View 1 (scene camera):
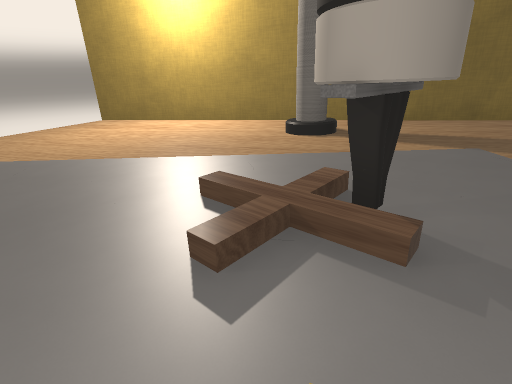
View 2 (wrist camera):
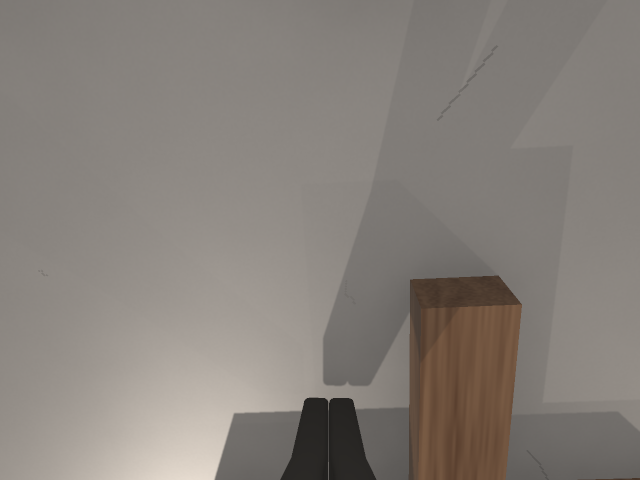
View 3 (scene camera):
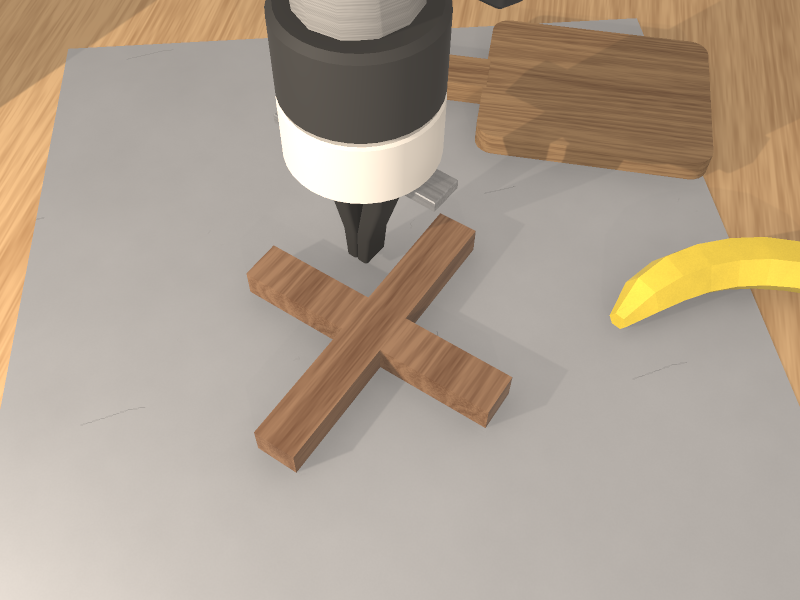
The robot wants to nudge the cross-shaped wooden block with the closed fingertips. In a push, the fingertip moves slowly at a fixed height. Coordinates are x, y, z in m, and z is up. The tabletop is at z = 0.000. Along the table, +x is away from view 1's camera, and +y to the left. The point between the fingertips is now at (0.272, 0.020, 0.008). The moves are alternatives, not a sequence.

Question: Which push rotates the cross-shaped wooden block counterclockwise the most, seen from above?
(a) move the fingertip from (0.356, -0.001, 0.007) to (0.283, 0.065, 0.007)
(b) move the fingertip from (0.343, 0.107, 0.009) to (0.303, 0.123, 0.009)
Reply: (b)

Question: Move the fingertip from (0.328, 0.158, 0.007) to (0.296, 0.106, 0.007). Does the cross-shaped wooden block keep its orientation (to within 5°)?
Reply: Yes

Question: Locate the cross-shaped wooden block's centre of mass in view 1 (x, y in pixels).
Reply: (285, 205)

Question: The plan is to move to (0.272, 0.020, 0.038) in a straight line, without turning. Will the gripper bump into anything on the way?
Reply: No.

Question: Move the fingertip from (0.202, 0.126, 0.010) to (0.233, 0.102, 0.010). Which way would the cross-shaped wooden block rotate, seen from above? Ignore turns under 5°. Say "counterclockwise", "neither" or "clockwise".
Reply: neither

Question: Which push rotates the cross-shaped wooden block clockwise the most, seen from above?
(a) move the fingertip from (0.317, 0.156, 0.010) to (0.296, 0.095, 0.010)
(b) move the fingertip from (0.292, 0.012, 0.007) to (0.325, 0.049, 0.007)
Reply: (a)

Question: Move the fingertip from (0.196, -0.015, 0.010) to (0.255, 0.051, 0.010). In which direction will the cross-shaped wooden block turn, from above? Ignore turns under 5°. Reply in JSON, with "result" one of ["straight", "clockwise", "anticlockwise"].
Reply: {"result": "straight"}

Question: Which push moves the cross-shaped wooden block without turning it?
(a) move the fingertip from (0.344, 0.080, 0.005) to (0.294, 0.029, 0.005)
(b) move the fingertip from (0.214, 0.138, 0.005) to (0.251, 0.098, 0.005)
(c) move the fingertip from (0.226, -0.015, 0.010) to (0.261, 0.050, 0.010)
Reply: (b)

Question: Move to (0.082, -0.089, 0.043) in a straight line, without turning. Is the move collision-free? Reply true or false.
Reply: true

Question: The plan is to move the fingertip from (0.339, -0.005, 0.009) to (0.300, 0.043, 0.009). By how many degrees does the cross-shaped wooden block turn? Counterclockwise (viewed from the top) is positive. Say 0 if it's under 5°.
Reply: 0

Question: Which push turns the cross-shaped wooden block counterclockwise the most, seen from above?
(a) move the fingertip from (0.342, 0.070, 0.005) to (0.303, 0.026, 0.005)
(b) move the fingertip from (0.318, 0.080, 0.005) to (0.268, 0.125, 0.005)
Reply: (b)
